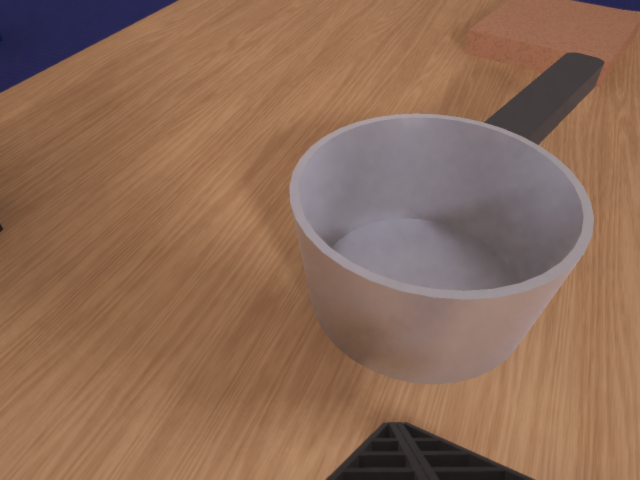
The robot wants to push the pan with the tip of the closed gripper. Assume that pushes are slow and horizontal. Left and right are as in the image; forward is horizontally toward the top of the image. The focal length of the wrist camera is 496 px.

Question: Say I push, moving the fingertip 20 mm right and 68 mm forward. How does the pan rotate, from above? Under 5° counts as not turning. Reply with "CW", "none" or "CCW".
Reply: none
